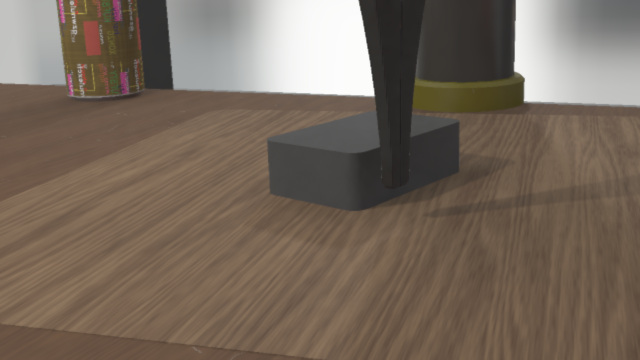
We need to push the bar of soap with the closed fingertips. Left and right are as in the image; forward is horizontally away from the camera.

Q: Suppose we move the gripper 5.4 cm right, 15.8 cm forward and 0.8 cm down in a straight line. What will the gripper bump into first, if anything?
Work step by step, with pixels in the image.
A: Path of the gripper's tip: (395, 185) to (461, 127)
Height above the table: 1.5 cm to 0.6 cm
After 4.3 cm, a finger hits the bar of soap at (420, 134).
Answer: The bar of soap
